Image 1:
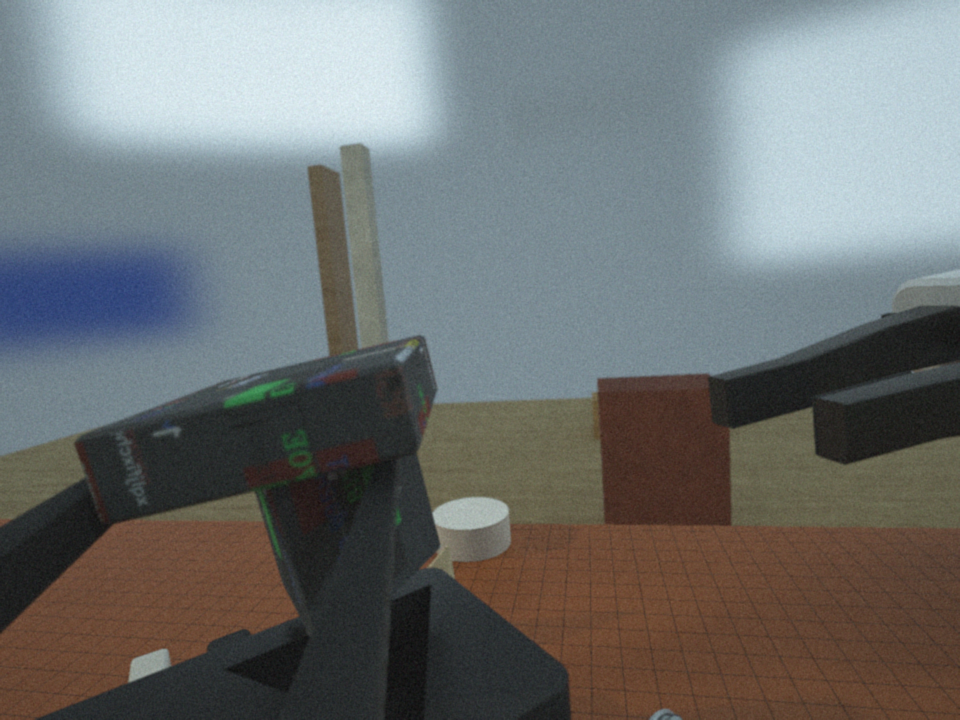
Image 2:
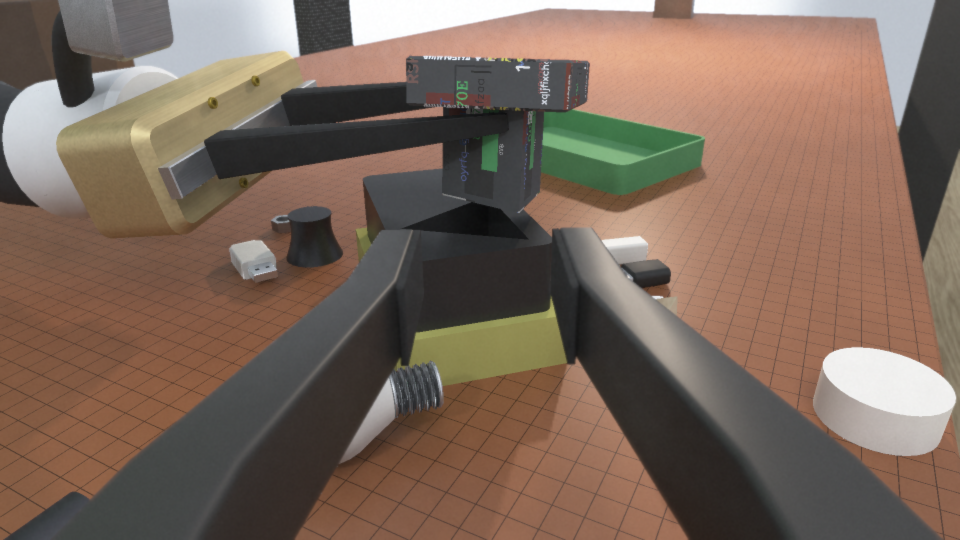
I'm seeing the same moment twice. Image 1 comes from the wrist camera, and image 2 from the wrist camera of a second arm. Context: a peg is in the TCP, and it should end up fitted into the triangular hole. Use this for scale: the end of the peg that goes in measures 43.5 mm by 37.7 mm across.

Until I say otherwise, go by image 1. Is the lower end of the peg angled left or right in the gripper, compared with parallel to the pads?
right
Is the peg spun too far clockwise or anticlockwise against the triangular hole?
clockwise
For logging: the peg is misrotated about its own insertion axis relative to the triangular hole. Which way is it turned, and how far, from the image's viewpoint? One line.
clockwise 32 degrees
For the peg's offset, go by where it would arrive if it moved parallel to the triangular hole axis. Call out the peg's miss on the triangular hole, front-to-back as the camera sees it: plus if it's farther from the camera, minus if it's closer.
+11.4 mm
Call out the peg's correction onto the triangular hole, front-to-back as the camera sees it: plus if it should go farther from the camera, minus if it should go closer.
-11.4 mm
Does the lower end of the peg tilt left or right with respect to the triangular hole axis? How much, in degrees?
right, 8°
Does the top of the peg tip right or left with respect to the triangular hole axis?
left
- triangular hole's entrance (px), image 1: (360, 653)
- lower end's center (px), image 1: (351, 591)
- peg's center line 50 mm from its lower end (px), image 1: (295, 395)
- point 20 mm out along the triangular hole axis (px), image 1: (350, 570)
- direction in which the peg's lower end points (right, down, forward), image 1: [0.23, 0.96, 0.13]
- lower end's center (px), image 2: (500, 199)
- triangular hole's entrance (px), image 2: (472, 220)
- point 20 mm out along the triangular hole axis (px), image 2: (472, 173)
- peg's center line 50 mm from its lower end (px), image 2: (504, 72)
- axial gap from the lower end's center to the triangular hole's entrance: 8.8 mm
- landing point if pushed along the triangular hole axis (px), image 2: (500, 219)
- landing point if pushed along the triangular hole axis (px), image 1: (355, 625)
